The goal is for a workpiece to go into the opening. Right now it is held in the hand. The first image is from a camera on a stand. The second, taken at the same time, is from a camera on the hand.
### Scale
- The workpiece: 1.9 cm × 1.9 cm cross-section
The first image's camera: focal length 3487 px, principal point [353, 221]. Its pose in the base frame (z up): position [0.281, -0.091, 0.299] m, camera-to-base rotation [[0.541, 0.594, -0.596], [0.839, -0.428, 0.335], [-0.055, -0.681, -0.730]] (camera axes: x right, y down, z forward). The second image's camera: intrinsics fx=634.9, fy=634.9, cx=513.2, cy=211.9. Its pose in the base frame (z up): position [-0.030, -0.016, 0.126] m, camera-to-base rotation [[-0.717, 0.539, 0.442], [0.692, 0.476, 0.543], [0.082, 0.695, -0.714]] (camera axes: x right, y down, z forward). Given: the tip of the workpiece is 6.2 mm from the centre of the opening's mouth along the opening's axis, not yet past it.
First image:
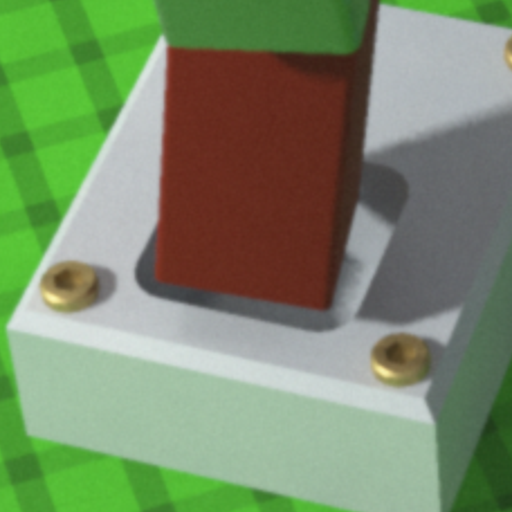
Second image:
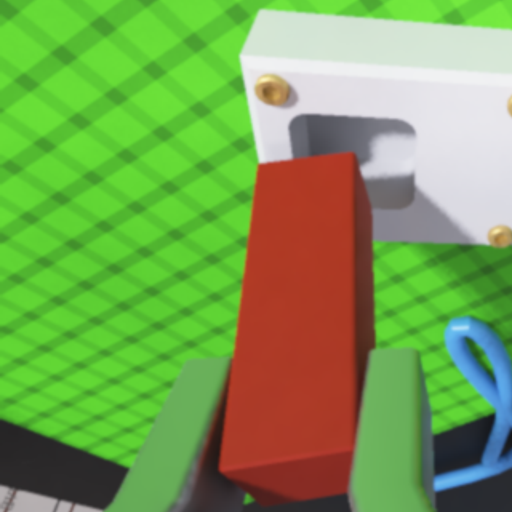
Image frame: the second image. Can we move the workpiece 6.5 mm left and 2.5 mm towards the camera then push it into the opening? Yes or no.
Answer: No. That move goes the wrong way. Tilt the workpiece's back end 6.4 deg left and 5.1 deg towards the camera, pivoting on its tip. Roll it 9.0 deg clockwise, as seen from its back end. Move the workpiece 6.5 mm right and 2.5 mm towards the camera. Then push it straight in.
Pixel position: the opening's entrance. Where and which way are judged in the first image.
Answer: [272, 230]
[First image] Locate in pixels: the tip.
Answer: [258, 238]
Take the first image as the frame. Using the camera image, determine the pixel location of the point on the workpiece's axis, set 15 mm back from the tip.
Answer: [266, 135]
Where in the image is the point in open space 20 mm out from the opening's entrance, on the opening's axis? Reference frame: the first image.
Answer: [259, 102]
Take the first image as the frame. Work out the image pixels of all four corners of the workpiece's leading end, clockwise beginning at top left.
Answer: [192, 168], [355, 196], [326, 311], [158, 282]
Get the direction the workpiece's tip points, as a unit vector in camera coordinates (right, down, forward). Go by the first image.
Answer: [-0.08, 0.72, 0.69]
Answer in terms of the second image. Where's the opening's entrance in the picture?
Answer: [355, 165]
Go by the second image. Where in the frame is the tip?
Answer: [318, 187]
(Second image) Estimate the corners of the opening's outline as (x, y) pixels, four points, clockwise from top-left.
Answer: [285, 111], [417, 119], [414, 210], [298, 206]
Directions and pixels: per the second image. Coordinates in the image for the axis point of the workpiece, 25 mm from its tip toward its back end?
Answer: [313, 290]
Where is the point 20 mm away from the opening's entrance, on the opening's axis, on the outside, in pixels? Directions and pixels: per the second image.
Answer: [345, 232]
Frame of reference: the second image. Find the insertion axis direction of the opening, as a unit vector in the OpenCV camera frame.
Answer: [-0.08, -0.70, 0.71]
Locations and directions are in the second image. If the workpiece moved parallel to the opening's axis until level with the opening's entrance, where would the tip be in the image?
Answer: [322, 168]
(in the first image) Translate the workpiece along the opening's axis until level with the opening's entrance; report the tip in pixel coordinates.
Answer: [262, 277]
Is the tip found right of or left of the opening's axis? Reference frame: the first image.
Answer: Left
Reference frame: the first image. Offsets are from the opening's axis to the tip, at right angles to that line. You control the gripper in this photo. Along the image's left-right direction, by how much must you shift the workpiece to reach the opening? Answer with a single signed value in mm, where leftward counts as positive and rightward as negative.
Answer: -1.7 mm
